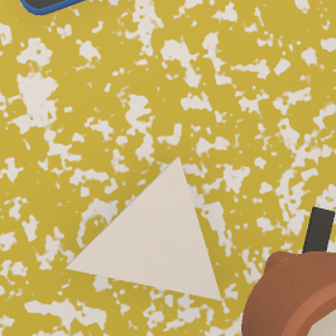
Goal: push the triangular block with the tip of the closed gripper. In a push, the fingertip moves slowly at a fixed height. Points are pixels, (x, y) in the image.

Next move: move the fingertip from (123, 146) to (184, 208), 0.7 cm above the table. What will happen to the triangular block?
It slides, and turns clockwise by about 30° (seen from above).
